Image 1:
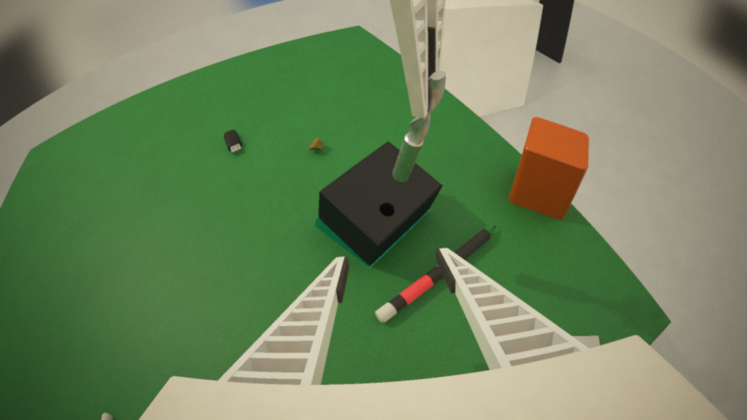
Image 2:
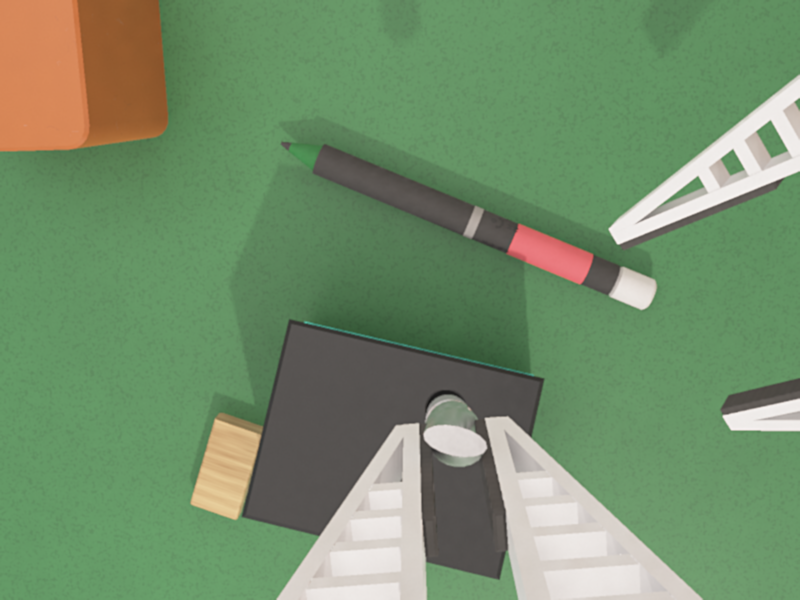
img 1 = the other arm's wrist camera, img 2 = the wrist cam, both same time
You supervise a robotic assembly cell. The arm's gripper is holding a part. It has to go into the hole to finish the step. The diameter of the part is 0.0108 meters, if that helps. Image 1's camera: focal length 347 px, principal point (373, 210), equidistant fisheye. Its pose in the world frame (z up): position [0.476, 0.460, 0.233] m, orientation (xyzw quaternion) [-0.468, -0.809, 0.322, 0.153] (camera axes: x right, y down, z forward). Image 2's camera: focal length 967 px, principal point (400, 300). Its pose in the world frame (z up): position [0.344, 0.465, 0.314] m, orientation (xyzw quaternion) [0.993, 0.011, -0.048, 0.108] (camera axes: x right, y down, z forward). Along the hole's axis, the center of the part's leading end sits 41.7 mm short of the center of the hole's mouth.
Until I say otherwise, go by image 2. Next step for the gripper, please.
It's lined up and straight, so push it straight in.
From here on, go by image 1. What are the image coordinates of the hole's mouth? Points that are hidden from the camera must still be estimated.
(387, 209)
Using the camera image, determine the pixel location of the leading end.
(400, 176)
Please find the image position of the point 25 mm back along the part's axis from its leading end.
(409, 150)
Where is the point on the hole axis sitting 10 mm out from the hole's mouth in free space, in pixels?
(390, 202)
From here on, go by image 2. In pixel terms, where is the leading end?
(447, 416)
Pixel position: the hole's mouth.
(445, 409)
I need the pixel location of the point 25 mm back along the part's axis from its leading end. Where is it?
(449, 422)
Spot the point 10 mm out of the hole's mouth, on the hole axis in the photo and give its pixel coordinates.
(446, 410)
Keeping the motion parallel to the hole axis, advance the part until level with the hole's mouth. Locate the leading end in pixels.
(445, 408)
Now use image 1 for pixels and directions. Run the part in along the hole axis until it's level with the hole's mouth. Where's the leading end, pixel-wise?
(387, 209)
